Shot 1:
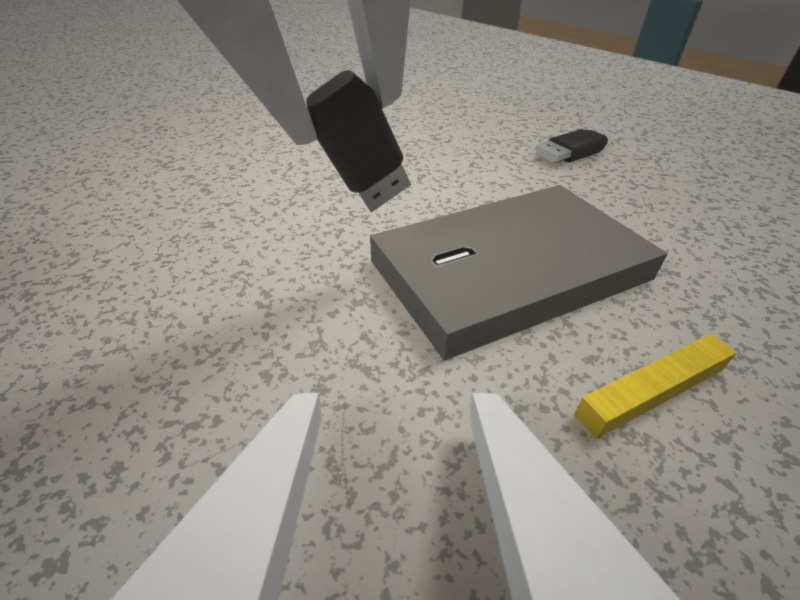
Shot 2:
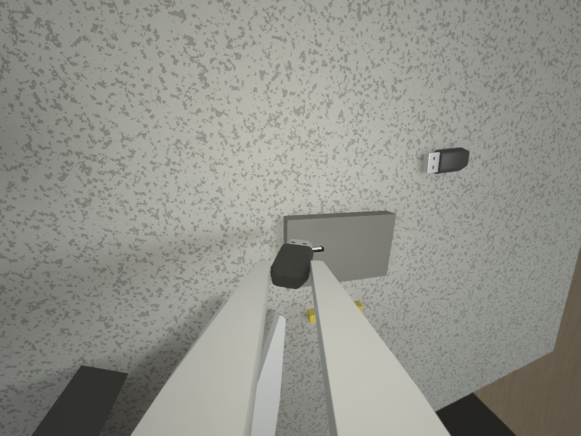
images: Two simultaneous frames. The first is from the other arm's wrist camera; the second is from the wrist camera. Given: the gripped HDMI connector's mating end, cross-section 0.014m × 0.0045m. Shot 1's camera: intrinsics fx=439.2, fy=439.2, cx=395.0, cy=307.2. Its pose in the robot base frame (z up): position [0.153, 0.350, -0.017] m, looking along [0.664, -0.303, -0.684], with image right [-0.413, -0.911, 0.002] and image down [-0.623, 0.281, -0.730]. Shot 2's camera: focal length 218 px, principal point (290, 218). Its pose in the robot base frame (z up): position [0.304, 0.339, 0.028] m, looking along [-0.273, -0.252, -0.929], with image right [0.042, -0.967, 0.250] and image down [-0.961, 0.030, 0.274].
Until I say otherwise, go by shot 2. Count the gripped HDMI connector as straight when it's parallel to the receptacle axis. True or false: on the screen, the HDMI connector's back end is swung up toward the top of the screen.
False
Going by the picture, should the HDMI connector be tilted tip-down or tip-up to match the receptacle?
tip-down
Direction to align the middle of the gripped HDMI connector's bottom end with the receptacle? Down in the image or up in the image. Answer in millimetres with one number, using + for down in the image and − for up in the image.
13
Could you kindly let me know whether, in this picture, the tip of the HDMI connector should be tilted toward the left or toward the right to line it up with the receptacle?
The tip should be tilted toward the left.
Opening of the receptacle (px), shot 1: (453, 255)
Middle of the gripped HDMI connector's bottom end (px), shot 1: (388, 195)
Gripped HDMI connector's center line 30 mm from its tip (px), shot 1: (340, 107)
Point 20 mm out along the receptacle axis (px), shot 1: (459, 196)
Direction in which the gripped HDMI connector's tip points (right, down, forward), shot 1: [0.36, 0.48, 0.80]
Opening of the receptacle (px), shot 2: (314, 249)
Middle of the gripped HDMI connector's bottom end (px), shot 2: (299, 243)
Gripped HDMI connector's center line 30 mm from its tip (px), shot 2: (288, 274)
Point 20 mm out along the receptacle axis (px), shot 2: (326, 263)
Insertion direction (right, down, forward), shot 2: [-0.25, -0.27, 0.93]
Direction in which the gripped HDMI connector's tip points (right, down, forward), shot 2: [0.20, -0.34, 0.92]
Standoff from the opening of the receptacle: 18 mm
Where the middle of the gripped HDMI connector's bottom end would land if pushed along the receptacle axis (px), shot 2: (291, 232)
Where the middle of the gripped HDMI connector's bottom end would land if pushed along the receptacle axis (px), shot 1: (388, 246)
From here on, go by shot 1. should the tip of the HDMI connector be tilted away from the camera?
no
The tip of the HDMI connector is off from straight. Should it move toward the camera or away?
toward
